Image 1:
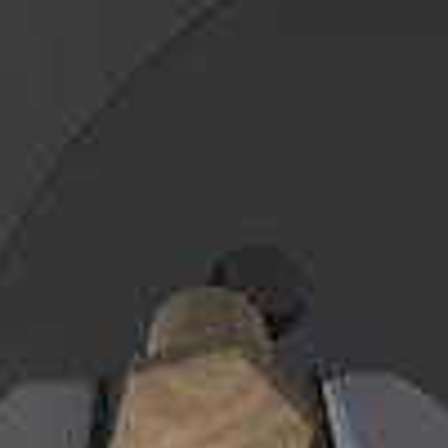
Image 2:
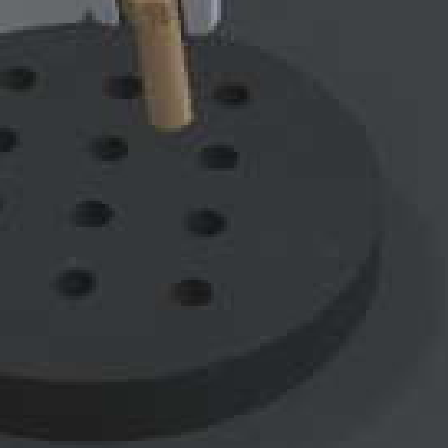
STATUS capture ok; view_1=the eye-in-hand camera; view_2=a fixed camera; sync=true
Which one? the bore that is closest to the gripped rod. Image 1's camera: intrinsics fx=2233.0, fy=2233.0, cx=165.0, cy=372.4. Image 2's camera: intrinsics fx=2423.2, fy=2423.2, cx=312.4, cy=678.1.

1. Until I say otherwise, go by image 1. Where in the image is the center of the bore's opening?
(257, 294)

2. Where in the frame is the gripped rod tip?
(208, 340)

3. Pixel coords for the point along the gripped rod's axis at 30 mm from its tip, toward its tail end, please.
(210, 421)

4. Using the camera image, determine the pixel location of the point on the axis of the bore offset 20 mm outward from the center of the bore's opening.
(241, 327)

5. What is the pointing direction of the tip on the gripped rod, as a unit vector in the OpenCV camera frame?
[0.01, -0.23, 0.97]

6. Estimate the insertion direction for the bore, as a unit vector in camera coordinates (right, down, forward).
[0.13, -0.22, 0.97]

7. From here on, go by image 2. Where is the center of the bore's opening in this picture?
(191, 292)

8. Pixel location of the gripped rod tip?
(172, 122)

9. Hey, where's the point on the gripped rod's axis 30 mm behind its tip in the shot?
(156, 21)

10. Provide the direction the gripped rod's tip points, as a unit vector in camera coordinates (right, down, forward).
[0.09, 0.68, 0.73]

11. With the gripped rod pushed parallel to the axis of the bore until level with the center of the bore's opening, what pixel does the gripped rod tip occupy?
(178, 308)

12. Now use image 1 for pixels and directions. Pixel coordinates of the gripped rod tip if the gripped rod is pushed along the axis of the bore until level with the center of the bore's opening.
(265, 232)

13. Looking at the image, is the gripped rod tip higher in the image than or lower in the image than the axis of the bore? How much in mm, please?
Higher, 7.6 mm

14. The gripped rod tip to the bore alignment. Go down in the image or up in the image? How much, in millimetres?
Down, 7.6 mm

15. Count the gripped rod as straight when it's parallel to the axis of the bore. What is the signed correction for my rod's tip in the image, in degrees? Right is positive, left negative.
7°

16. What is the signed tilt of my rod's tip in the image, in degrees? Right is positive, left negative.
-7°
